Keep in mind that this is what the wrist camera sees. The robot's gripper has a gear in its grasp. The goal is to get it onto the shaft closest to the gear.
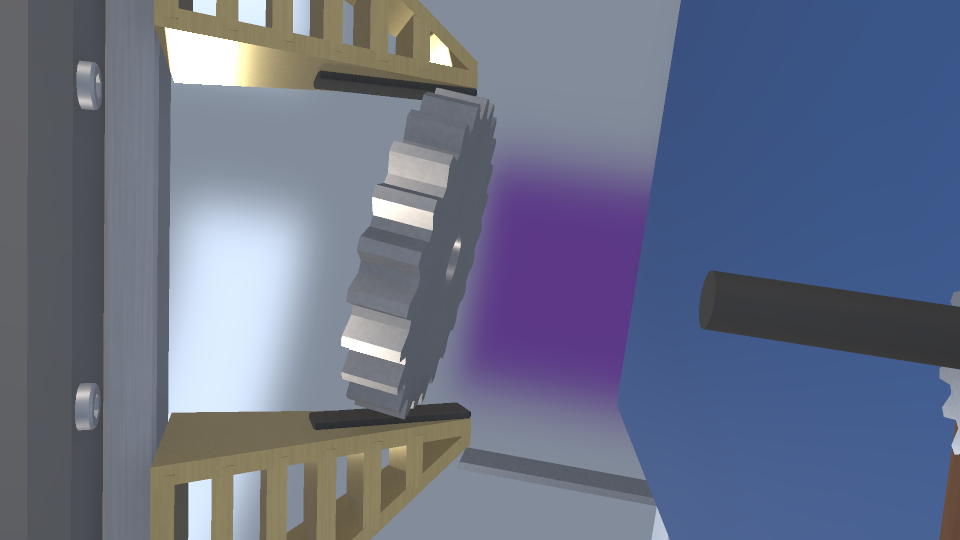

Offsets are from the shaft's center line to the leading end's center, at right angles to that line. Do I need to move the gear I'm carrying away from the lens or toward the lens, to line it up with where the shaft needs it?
I need to move it toward the lens.

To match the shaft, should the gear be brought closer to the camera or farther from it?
Closer

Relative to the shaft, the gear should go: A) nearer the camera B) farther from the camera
A

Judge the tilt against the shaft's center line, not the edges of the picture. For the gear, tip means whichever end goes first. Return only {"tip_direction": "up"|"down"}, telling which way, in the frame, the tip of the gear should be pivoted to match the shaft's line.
{"tip_direction": "up"}

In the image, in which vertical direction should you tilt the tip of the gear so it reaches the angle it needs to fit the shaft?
Up

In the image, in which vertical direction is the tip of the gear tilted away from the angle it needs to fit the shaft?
Down
